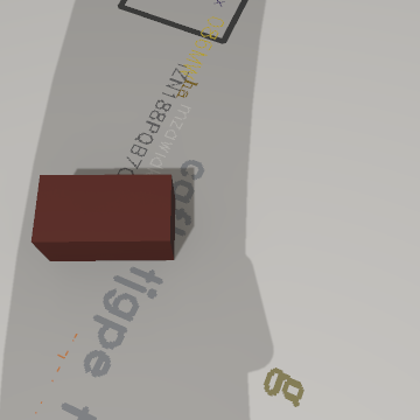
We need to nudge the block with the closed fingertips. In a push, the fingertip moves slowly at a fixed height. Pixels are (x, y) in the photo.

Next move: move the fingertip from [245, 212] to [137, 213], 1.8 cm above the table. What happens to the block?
It slides along with almost no turn.
